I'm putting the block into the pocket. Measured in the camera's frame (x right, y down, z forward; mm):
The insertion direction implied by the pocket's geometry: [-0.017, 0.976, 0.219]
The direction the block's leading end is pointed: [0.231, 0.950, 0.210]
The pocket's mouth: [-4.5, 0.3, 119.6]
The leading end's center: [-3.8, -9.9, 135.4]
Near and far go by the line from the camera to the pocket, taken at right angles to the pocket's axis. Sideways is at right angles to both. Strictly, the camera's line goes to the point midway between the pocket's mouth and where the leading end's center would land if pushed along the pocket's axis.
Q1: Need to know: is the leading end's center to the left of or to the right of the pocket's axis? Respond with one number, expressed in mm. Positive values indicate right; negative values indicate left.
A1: 1.1

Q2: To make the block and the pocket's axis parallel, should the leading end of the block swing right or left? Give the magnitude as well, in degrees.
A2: left, 14 degrees

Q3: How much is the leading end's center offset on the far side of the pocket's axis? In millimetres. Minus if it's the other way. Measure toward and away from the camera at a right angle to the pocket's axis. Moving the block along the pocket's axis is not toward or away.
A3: 17.7

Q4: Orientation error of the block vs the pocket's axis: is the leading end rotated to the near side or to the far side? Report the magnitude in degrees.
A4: near side, 1 degree
